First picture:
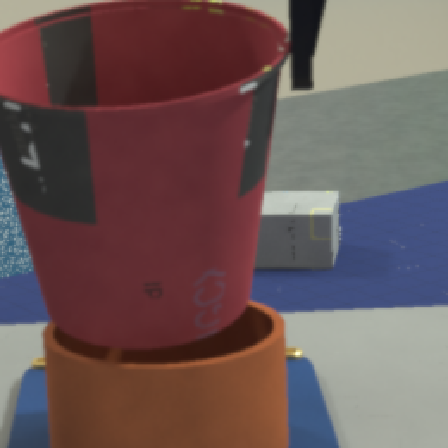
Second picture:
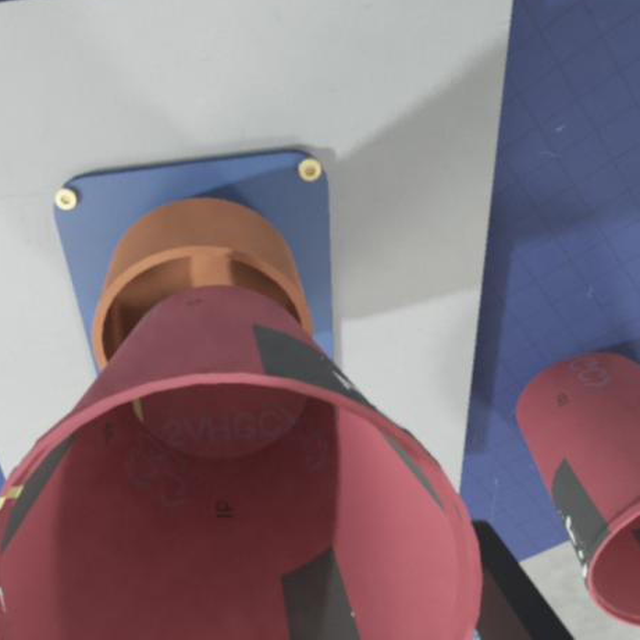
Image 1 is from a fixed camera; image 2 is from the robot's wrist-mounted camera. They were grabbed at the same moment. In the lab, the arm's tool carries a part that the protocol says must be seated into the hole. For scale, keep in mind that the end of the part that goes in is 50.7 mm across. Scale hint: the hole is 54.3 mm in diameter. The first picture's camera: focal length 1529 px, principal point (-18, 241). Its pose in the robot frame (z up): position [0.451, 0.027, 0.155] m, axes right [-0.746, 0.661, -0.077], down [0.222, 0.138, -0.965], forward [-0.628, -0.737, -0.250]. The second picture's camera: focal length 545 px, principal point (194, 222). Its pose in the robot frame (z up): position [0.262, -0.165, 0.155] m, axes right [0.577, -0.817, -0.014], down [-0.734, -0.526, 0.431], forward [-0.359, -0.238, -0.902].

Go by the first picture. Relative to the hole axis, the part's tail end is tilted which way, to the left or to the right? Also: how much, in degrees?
left, 1 degree
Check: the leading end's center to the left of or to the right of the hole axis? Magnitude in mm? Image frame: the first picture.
left, 3.4 mm
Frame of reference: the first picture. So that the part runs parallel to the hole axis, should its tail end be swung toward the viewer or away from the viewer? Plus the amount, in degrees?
away, 12 degrees
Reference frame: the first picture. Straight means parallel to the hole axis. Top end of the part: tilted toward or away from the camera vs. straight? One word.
toward
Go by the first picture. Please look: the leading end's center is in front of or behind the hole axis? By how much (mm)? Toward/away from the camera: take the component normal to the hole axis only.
behind, 6.0 mm
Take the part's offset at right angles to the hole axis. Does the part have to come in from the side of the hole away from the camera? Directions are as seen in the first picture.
Yes
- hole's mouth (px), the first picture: (162, 327)
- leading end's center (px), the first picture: (147, 296)
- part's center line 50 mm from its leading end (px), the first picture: (132, 110)
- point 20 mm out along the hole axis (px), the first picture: (158, 249)
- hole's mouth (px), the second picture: (202, 343)
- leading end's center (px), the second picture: (217, 375)
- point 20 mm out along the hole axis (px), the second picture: (201, 396)
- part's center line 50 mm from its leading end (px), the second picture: (223, 520)
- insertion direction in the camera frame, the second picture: [0.01, -0.43, 0.90]
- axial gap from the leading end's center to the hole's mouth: 6.3 mm
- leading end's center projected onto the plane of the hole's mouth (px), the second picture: (217, 359)
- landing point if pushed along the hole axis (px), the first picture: (148, 320)
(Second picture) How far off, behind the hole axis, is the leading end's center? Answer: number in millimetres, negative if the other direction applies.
5.6
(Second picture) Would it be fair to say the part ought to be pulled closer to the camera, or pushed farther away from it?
pulled
